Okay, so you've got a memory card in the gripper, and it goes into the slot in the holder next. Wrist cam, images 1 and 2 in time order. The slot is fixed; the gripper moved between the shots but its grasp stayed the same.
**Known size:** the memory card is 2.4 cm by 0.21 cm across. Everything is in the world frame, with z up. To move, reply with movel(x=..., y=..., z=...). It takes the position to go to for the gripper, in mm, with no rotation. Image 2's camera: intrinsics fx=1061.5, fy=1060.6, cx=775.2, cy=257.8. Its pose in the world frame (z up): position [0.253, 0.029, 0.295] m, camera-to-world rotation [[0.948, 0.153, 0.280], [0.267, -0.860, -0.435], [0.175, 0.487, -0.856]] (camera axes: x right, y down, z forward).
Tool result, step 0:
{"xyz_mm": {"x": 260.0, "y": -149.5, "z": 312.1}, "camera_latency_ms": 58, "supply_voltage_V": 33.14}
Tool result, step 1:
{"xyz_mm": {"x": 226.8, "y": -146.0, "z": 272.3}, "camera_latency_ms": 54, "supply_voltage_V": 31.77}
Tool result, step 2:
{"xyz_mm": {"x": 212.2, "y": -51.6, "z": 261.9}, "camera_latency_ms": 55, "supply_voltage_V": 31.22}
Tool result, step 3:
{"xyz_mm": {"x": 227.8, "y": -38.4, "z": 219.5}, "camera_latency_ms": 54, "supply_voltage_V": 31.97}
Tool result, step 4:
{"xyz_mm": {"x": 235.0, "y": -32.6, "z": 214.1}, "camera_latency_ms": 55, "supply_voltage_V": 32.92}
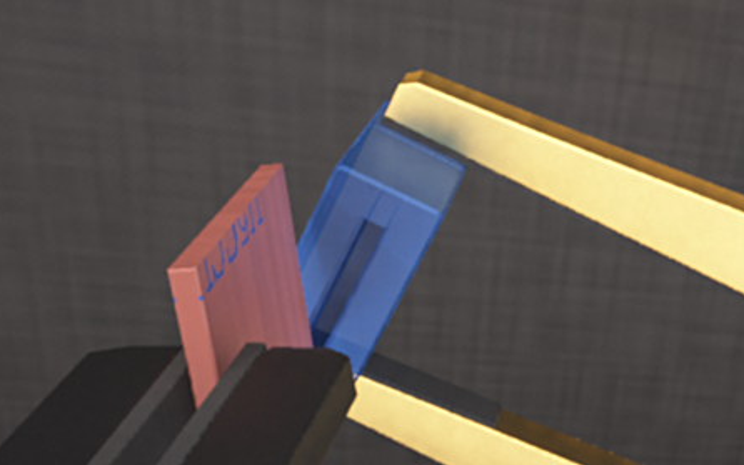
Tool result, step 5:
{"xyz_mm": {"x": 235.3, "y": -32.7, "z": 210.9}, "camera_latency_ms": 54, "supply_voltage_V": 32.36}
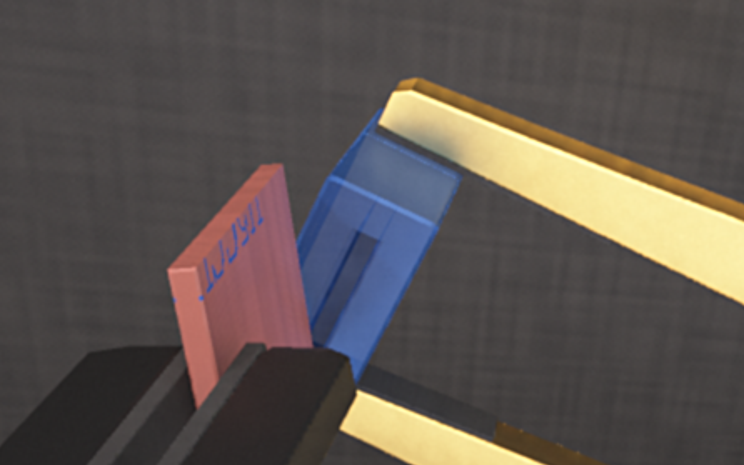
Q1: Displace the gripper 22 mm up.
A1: movel(x=235.3, y=-32.7, z=232.9)
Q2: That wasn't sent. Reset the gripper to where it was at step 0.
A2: movel(x=260.0, y=-149.5, z=312.1)
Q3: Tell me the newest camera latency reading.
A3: 54 ms
